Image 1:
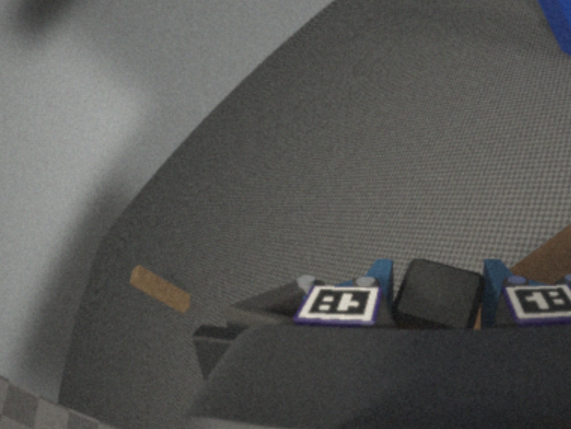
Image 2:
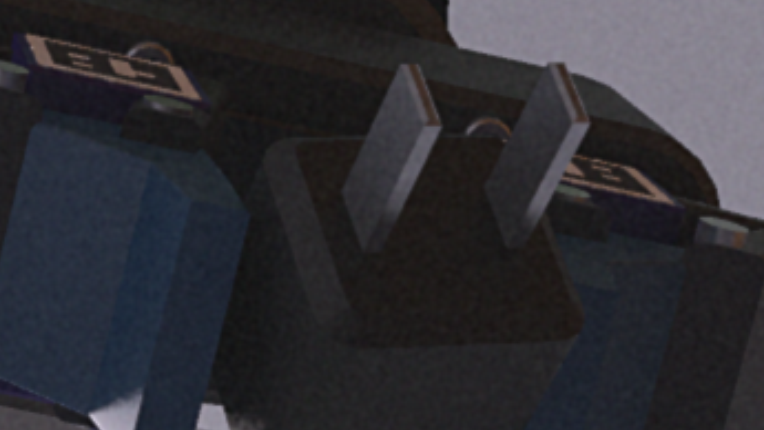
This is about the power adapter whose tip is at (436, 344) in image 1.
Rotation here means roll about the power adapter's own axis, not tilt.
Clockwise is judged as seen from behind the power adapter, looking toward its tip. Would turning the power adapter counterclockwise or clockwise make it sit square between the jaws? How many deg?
Counterclockwise, 17°

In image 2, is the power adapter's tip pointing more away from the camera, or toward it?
Toward

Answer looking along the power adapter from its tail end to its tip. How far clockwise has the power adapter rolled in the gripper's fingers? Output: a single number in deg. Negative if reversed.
+17
